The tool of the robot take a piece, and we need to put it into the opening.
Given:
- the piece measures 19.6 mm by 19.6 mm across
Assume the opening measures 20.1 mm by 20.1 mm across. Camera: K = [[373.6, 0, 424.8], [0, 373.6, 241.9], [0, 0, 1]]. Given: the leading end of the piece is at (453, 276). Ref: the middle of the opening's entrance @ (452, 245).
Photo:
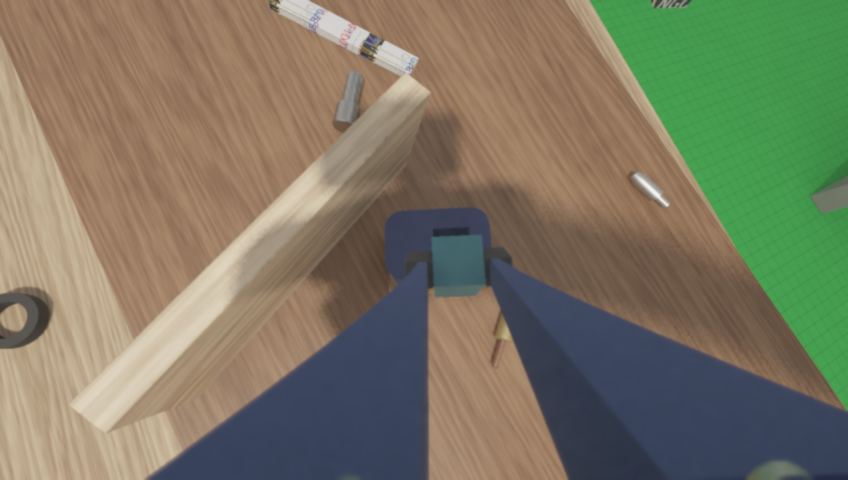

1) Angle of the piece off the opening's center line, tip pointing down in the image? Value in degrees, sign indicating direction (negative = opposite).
0
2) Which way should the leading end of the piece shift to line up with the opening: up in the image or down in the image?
up
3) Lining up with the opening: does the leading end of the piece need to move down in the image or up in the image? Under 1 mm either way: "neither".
up
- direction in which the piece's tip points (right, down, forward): [0.03, 0.25, 0.97]
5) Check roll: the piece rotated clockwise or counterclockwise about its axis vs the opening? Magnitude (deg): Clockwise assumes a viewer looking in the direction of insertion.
0°
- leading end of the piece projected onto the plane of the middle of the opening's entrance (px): (452, 281)
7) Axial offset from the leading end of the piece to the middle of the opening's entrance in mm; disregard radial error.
Hard to tell when looking along the axis: roughly 9 to 31 mm. A side view would help.
